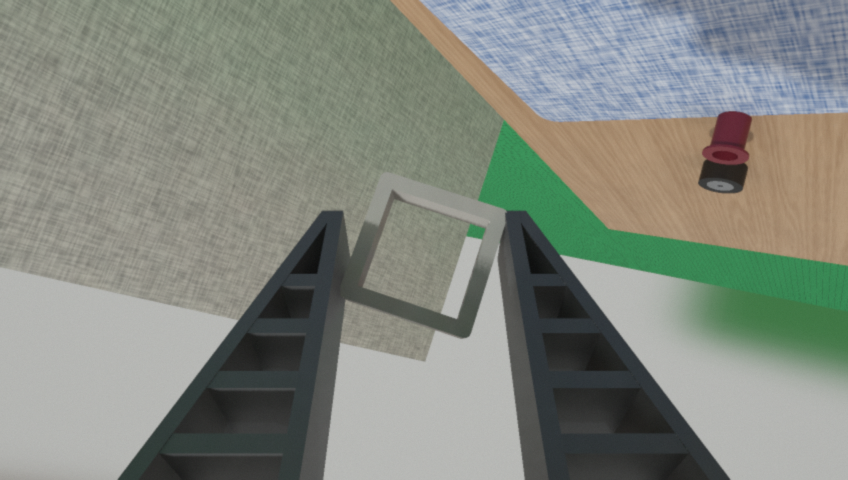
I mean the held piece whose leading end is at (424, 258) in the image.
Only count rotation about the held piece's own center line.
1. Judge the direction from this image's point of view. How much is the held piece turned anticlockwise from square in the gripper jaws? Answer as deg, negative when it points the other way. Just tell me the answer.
-18
